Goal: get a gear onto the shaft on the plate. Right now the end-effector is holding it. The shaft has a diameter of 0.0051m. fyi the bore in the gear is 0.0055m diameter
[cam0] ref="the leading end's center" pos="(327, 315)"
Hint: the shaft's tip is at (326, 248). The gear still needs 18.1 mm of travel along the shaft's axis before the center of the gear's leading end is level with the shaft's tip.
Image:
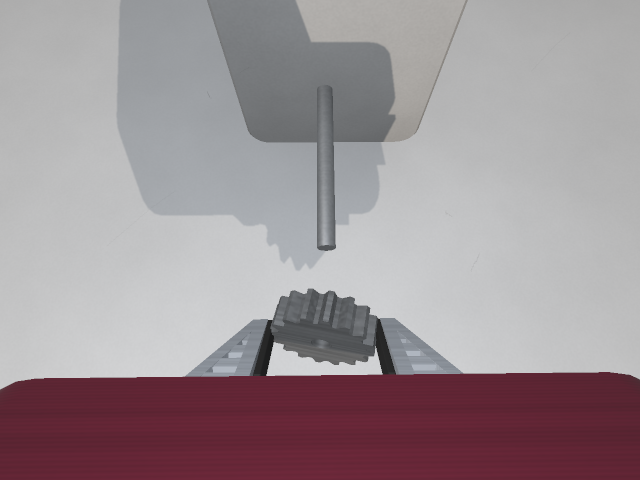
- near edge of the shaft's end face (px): (326, 245)
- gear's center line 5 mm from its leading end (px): (323, 333)
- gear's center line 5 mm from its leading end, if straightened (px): (327, 334)
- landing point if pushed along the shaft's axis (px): (326, 251)
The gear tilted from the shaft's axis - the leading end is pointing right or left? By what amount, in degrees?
right, 11°
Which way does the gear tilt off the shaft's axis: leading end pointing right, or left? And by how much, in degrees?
right, 11°
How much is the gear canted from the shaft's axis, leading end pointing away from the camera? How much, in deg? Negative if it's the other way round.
18
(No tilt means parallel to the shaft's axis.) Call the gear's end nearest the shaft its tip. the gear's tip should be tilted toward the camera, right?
yes
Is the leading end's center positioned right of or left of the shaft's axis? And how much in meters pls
0.0000 m
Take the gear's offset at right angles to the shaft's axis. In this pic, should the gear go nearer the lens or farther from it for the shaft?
Nearer
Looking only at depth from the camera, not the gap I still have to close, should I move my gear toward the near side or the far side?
Toward the near side.
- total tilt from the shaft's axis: 21°
